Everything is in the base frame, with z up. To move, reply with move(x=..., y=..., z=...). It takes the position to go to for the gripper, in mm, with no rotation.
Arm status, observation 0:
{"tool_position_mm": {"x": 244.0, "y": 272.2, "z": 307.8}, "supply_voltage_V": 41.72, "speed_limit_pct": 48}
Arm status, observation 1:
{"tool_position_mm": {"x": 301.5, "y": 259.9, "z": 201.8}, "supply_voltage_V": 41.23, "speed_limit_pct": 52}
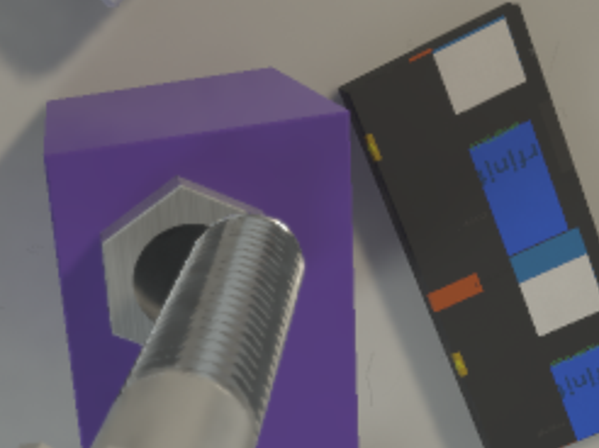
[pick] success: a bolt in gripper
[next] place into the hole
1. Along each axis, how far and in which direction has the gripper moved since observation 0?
{"x": 57.5, "y": -12.3, "z": -106.0}
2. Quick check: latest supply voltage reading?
41.23 V
